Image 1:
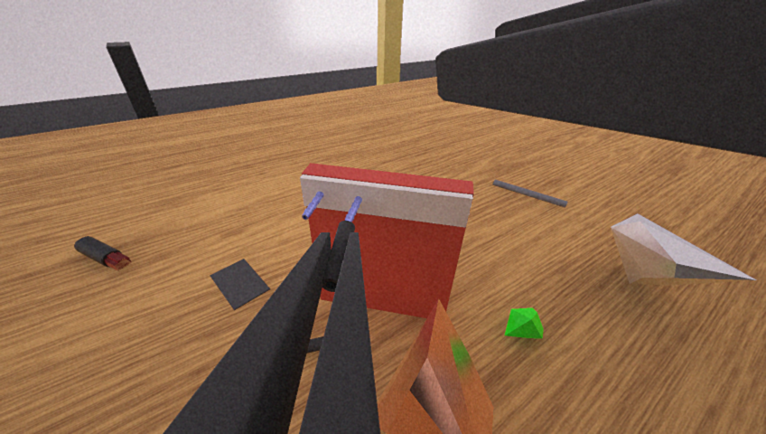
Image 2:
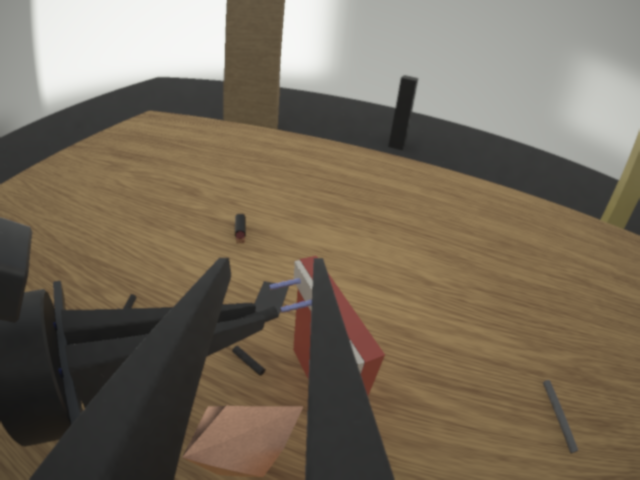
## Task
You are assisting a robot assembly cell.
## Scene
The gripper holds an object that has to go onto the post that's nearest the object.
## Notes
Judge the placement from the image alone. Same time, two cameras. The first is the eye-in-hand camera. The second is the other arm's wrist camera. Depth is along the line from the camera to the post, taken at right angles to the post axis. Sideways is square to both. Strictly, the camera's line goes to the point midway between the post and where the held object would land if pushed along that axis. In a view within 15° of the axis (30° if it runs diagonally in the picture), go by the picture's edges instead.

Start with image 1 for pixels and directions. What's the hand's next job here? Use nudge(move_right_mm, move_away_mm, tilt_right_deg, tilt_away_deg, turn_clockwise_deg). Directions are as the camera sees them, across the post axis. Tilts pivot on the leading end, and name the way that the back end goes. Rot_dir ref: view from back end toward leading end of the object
nudge(-0.5, 1.5, -7, 0, 0)
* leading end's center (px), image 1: [346, 226]
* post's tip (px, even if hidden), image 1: [347, 223]
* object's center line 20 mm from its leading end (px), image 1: [339, 255]
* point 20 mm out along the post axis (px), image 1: [335, 249]
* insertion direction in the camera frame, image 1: [0.19, -0.58, 0.79]
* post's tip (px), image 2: [281, 310]
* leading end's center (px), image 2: [276, 311]
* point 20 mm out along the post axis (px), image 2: [252, 317]
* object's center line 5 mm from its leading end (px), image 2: [269, 314]
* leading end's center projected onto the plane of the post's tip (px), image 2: [281, 310]
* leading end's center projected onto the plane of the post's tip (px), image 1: [349, 221]
